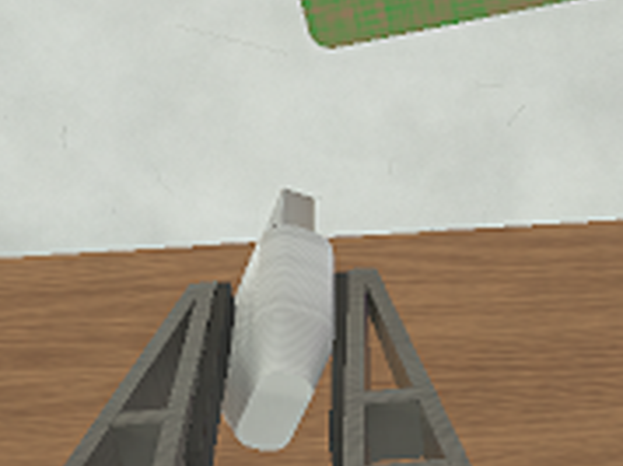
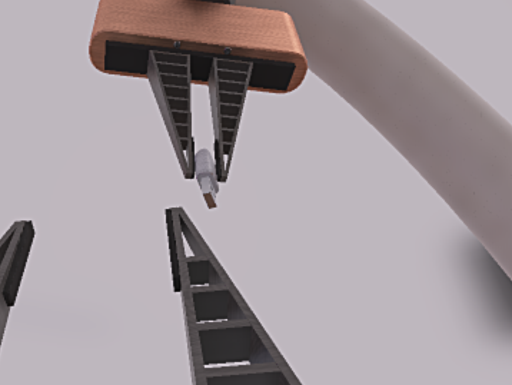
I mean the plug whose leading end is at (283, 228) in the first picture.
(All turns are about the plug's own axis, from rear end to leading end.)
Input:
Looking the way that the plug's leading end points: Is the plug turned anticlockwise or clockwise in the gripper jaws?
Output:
Clockwise
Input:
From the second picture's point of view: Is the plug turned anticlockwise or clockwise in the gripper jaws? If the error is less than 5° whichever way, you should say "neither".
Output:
Anticlockwise
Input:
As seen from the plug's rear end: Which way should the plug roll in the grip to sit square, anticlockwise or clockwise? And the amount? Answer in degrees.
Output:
Anticlockwise, 28.0°
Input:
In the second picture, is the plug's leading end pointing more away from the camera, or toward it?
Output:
Toward
